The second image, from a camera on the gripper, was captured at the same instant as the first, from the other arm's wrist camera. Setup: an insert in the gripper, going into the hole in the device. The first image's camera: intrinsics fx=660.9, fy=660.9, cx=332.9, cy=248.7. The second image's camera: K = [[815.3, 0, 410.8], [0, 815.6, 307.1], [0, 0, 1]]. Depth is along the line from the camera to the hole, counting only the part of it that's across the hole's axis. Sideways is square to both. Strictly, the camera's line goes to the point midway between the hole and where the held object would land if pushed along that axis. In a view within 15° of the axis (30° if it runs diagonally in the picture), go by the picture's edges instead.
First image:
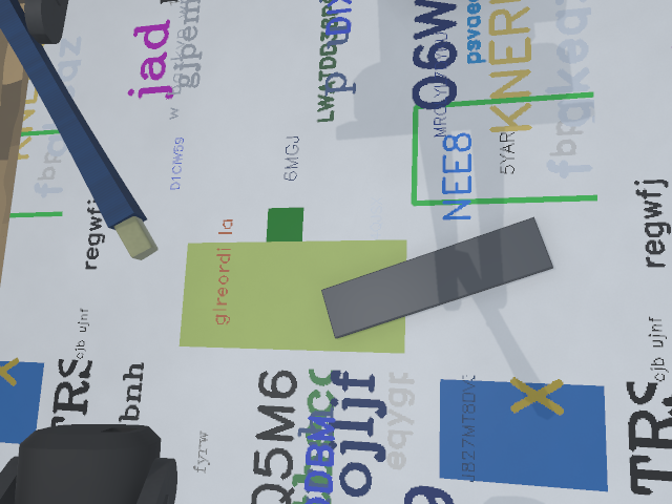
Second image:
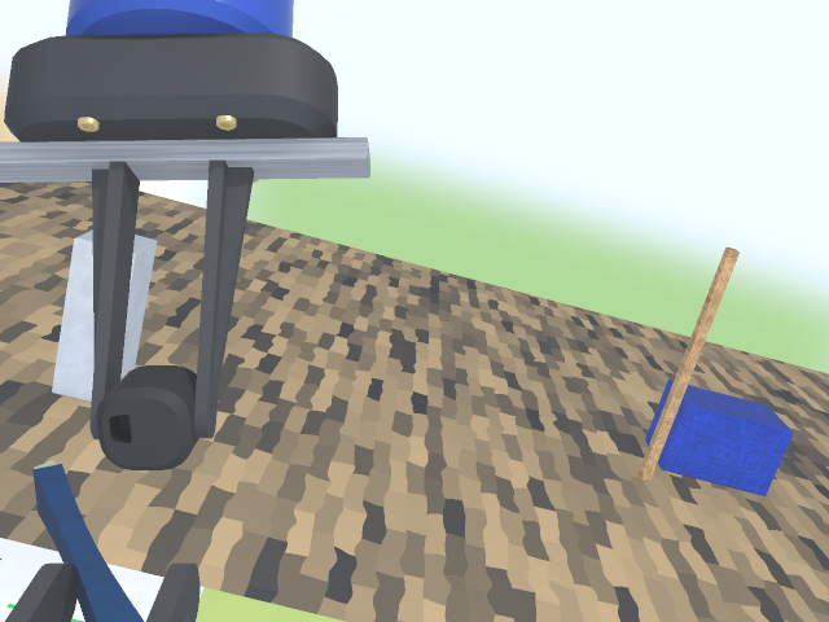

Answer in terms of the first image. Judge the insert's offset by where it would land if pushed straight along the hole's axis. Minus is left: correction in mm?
-2.6 mm
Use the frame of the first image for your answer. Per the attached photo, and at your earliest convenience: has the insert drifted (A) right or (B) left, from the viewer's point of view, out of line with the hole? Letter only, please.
A
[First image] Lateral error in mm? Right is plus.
2.6 mm
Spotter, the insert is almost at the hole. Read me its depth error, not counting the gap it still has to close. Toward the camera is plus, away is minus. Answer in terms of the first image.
+4.2 mm
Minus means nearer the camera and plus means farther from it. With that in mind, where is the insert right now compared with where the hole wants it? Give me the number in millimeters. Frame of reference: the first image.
-4.2 mm
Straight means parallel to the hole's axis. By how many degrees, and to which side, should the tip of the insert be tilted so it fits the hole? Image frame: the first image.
31° to the left
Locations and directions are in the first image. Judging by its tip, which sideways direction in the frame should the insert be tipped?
Left
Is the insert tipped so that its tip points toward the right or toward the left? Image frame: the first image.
Its tip points toward the right.
